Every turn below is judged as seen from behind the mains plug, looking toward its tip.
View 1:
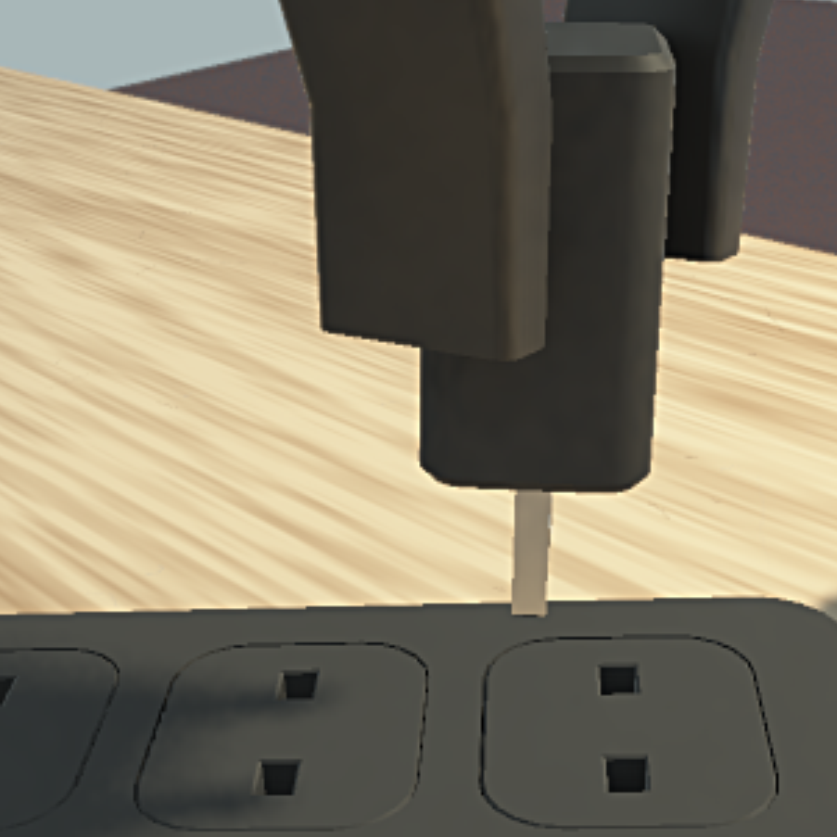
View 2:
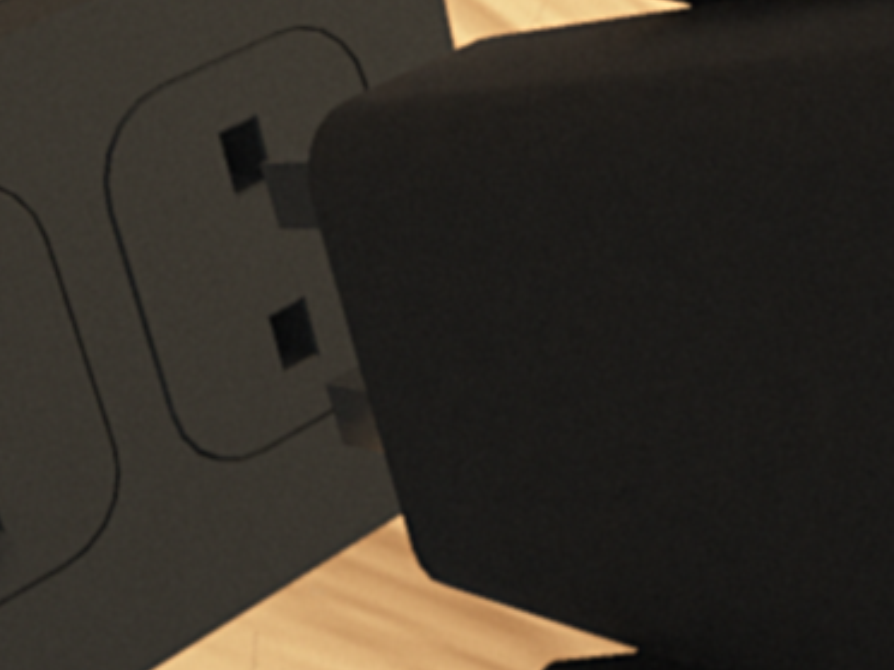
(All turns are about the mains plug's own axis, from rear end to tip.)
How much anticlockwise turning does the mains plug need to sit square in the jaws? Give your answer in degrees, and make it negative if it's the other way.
-26

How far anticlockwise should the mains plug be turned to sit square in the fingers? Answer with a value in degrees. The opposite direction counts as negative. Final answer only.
-26
